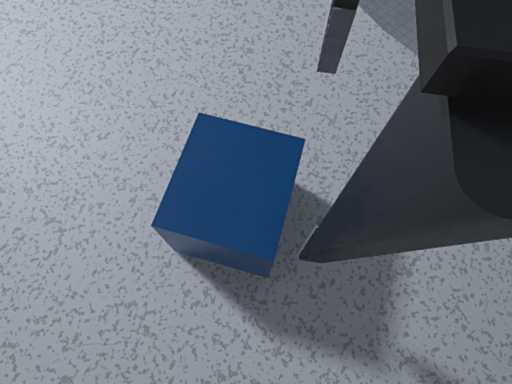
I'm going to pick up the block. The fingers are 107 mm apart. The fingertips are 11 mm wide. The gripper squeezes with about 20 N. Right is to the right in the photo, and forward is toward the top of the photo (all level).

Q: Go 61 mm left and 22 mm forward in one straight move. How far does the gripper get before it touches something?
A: About 10 mm
